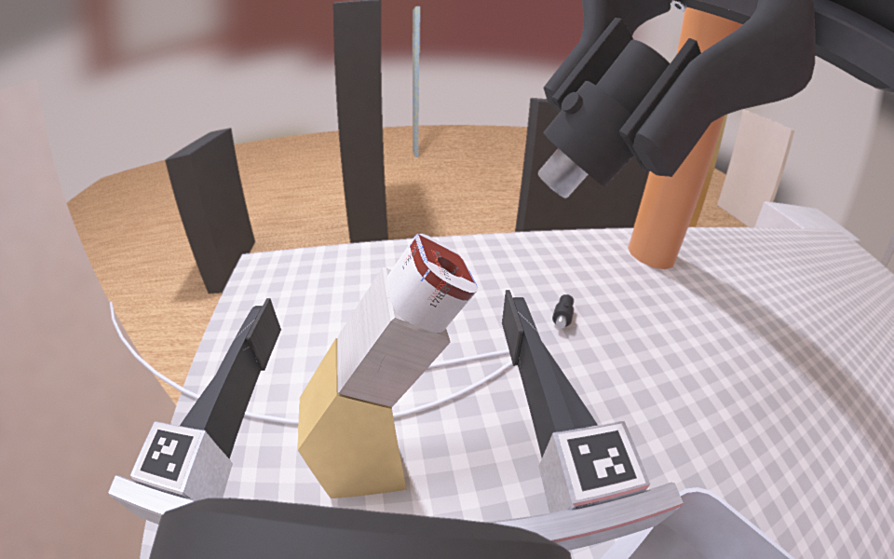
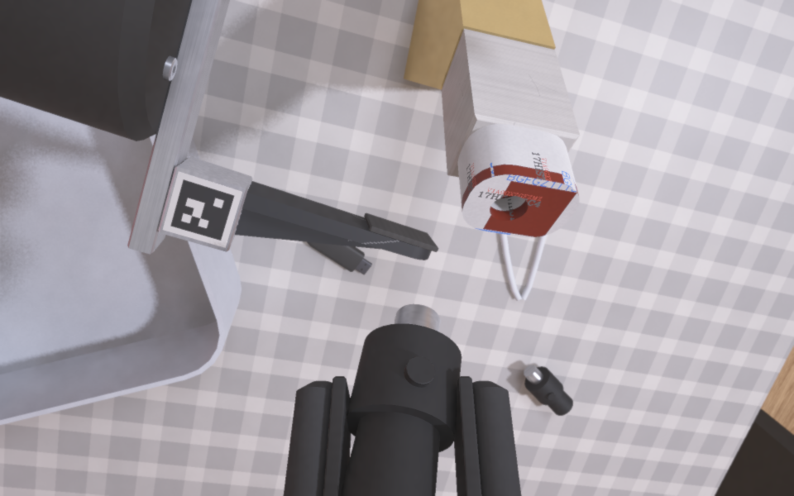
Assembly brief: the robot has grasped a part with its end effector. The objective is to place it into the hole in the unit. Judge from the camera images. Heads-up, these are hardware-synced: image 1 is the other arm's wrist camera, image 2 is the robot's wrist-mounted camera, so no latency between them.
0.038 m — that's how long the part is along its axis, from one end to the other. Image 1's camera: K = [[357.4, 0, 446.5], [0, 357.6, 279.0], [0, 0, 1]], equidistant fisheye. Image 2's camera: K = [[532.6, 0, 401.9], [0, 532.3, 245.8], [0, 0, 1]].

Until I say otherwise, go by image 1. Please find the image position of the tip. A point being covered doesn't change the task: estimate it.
(552, 185)
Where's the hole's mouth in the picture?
(450, 266)
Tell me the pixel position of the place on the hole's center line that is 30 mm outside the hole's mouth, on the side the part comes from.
(504, 195)
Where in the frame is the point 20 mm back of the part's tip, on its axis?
(607, 120)
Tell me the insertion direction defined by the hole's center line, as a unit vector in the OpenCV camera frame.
[-0.57, 0.73, 0.37]
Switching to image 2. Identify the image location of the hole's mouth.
(508, 208)
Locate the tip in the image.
(418, 317)
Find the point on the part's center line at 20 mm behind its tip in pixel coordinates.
(402, 410)
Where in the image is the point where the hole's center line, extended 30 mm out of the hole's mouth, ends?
(524, 305)
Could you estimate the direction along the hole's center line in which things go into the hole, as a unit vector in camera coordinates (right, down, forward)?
[0.00, -0.80, 0.60]
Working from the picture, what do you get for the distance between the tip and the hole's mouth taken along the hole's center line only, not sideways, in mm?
41.5
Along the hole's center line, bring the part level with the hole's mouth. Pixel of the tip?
(415, 167)
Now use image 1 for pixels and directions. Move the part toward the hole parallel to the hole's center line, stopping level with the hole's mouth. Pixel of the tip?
(449, 312)
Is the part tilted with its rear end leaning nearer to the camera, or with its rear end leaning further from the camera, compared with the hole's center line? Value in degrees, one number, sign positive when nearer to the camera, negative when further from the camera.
+11
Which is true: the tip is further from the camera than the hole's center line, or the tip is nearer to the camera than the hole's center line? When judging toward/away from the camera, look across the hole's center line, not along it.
nearer
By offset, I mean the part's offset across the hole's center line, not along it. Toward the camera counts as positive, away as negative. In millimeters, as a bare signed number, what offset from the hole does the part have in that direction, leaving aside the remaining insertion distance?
28.4
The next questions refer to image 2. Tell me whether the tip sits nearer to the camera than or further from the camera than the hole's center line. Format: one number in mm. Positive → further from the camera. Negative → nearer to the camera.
-19.0
